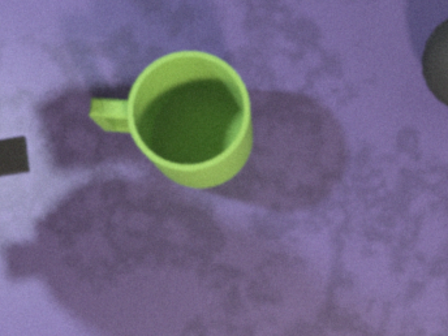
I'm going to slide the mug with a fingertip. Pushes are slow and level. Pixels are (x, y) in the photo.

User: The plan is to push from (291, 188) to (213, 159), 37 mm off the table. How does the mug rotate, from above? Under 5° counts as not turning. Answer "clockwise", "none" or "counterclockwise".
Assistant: clockwise
